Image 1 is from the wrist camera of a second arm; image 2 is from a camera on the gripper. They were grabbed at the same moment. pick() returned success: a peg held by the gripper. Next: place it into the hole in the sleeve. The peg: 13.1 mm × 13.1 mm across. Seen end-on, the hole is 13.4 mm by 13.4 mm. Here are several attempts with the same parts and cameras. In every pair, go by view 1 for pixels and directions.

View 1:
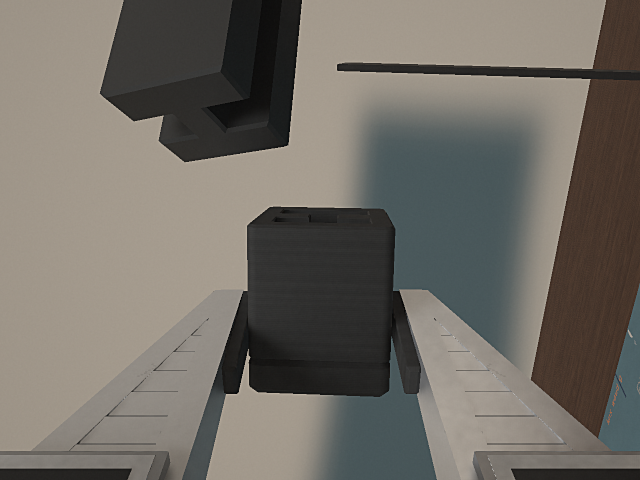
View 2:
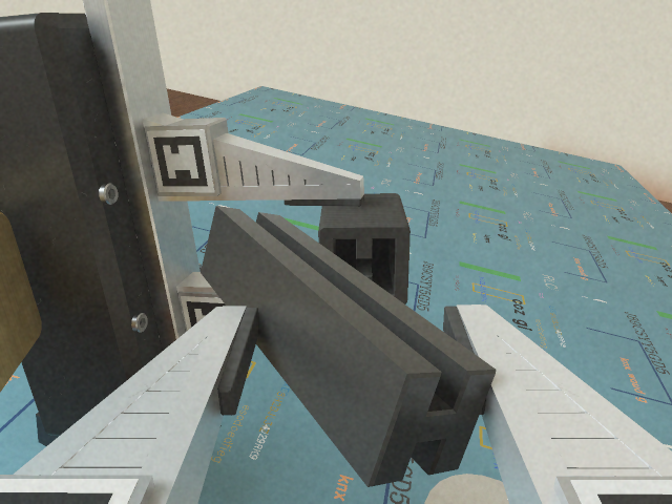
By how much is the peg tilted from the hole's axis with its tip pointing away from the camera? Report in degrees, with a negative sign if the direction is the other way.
-31
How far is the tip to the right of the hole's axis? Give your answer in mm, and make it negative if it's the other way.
-14.6
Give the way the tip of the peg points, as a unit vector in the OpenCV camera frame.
[-0.06, 0.93, -0.36]
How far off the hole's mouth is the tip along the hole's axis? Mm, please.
12.3 mm

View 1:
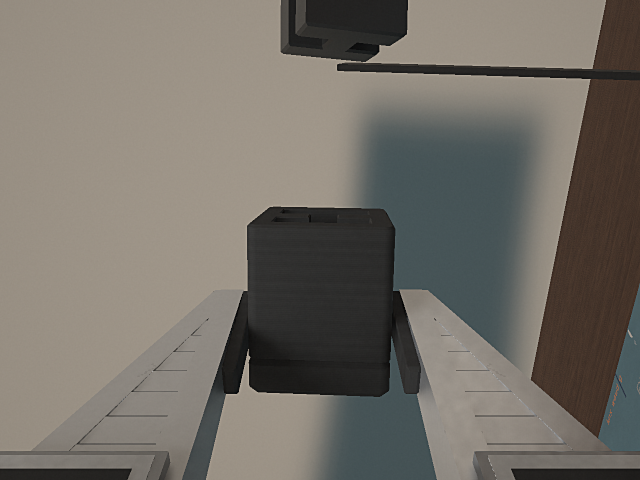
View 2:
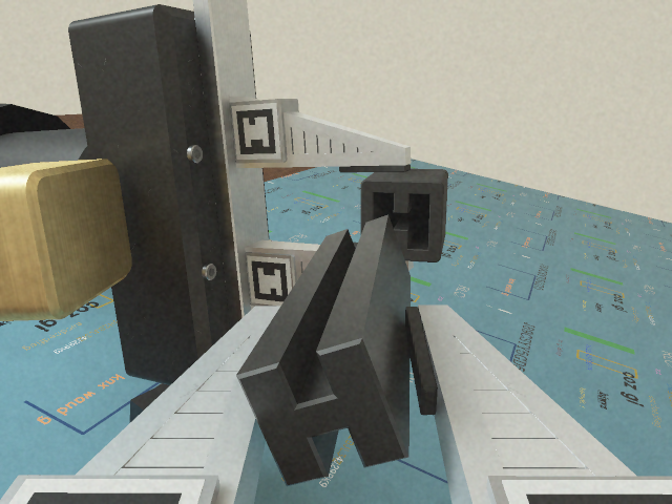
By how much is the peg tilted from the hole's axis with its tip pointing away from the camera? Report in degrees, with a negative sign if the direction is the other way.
-6
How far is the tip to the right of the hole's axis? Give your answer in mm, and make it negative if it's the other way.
1.9
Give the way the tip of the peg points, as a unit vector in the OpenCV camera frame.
[-0.01, 1.00, 0.07]
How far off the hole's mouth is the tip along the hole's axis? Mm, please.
23.3 mm

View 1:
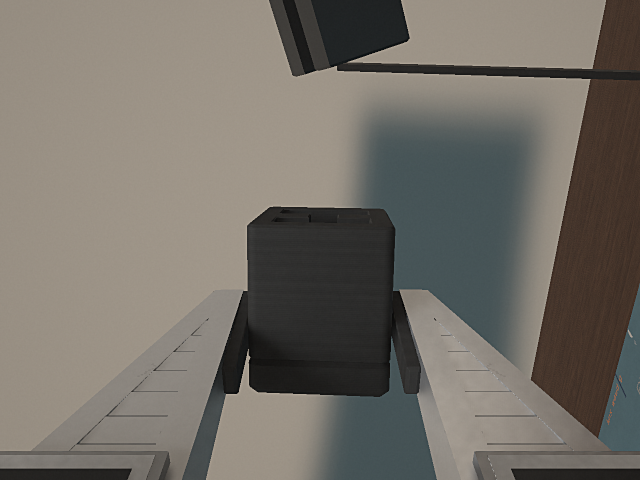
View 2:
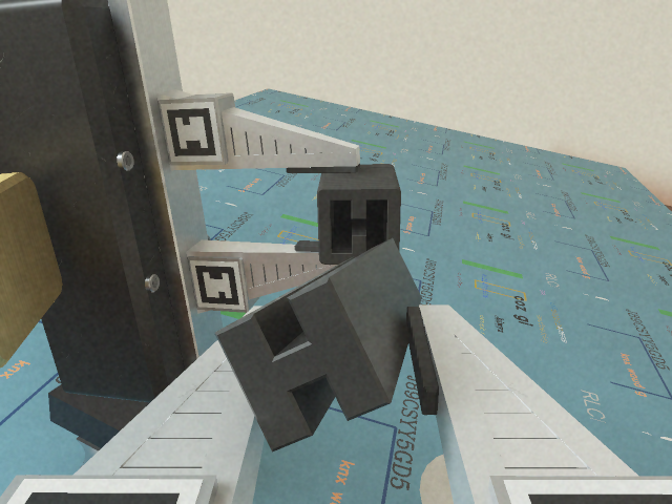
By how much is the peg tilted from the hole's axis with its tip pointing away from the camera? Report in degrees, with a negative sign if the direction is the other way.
10
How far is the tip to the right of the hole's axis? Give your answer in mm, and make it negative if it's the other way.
3.3
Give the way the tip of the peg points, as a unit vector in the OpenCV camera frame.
[0.30, 0.90, 0.32]
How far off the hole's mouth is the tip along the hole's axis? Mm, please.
22.6 mm

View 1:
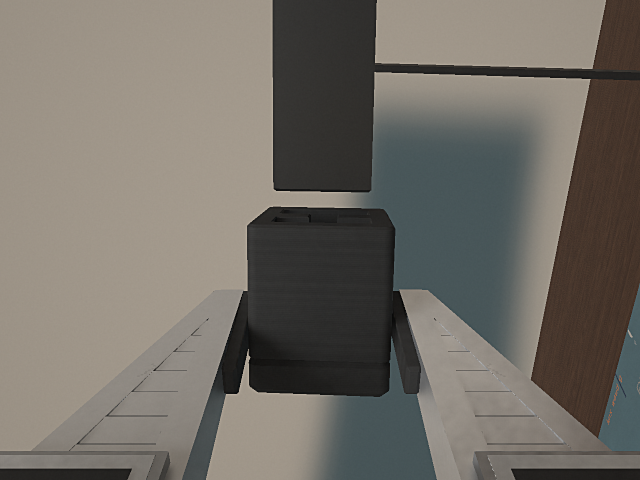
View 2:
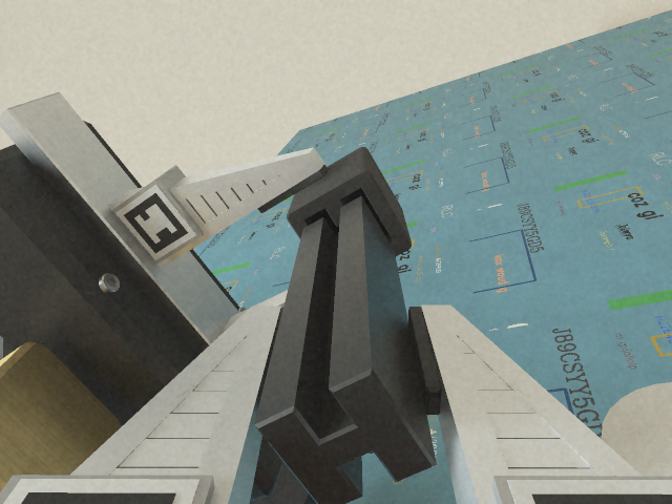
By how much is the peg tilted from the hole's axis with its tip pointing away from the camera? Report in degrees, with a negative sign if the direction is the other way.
0
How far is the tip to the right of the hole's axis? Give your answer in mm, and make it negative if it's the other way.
0.0
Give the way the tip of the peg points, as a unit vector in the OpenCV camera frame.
[-0.01, 0.98, 0.17]
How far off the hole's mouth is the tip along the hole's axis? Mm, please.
4.1 mm

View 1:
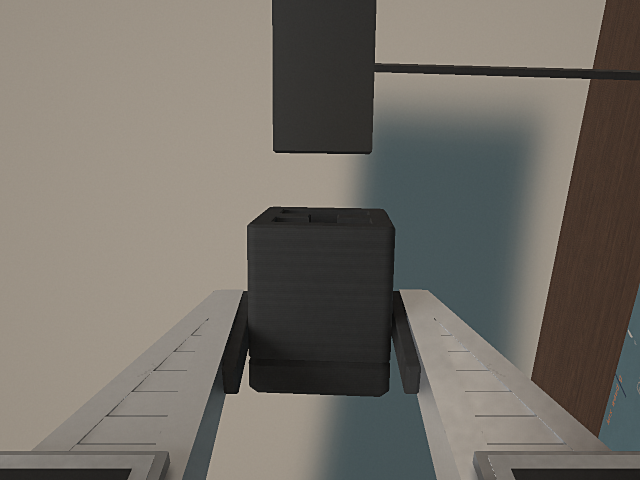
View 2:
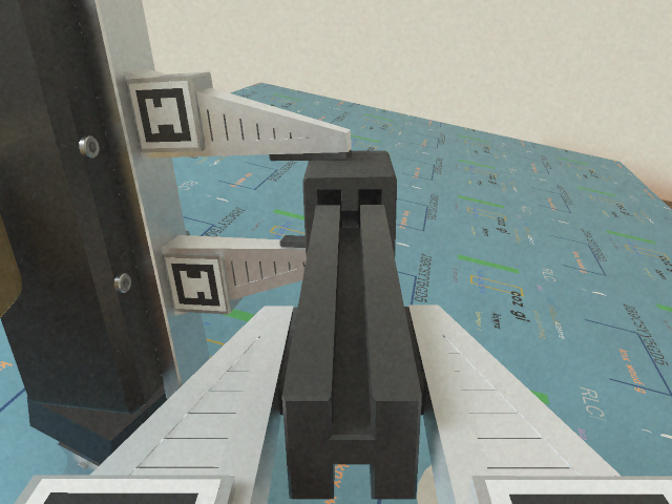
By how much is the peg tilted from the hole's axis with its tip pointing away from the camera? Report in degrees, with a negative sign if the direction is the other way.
0
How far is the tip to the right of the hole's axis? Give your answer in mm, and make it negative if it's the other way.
0.0
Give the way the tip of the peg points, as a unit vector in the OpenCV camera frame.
[-0.01, 0.98, 0.18]
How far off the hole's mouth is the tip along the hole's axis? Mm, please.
9.2 mm

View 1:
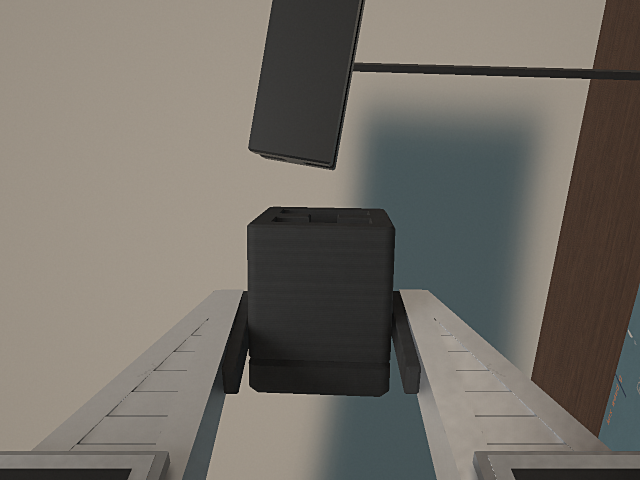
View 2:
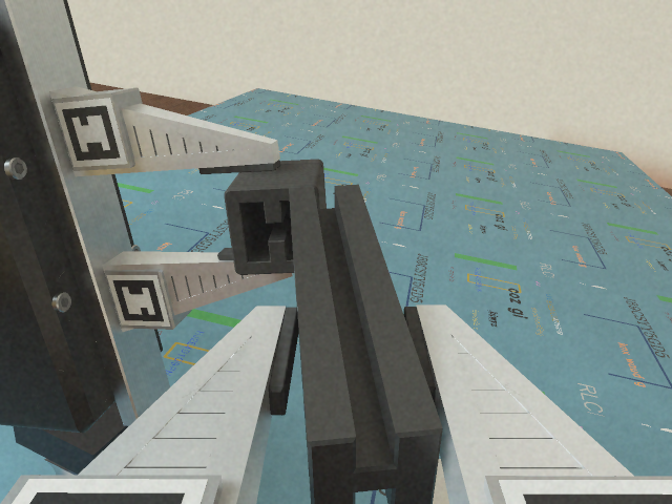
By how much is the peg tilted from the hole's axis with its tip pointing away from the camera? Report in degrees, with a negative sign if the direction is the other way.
-6
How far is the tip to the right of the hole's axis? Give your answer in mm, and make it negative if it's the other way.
-4.7
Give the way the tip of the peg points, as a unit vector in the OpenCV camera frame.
[-0.17, 0.98, 0.07]
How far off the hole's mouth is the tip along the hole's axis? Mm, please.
7.5 mm
